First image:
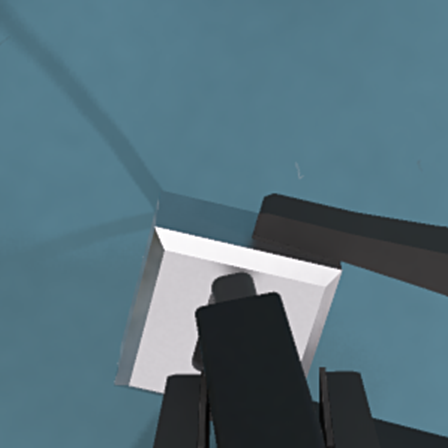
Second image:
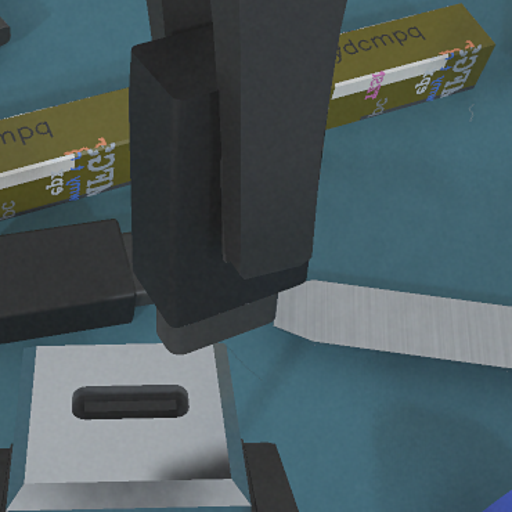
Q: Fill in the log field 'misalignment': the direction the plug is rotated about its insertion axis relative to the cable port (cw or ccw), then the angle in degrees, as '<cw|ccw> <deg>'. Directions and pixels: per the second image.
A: ccw 23

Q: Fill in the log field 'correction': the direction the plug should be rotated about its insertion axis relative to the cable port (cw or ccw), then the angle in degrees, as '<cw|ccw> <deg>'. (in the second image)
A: cw 23

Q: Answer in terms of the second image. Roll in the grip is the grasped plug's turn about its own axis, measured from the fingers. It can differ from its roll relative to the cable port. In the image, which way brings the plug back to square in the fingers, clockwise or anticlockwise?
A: clockwise

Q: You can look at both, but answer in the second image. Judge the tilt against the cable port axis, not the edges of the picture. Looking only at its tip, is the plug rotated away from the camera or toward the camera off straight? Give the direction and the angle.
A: Away from the camera, 8°

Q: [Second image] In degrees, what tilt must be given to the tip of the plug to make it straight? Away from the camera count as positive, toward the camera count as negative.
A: -8°

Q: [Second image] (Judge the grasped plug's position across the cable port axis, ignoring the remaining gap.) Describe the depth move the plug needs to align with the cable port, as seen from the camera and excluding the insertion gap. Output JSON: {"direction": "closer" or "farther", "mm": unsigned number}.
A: {"direction": "closer", "mm": 0.6}

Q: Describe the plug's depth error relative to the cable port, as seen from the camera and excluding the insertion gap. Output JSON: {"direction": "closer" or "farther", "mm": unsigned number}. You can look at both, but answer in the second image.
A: {"direction": "farther", "mm": 0.6}

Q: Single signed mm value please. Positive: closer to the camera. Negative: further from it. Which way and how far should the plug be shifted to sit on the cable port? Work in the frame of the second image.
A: 0.6

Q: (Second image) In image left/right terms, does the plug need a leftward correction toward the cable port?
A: Yes

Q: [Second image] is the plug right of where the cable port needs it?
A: yes
